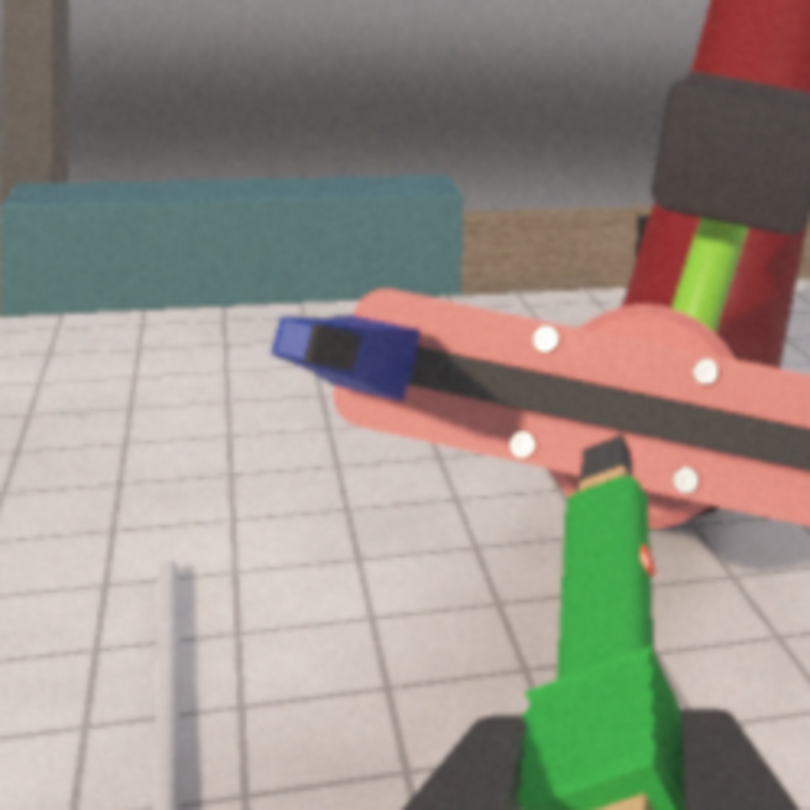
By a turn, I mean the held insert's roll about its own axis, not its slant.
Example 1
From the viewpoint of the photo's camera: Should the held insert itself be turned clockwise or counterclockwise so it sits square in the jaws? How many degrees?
Clockwise, 21°
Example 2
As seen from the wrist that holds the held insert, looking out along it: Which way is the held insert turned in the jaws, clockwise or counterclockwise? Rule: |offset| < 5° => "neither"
Counterclockwise
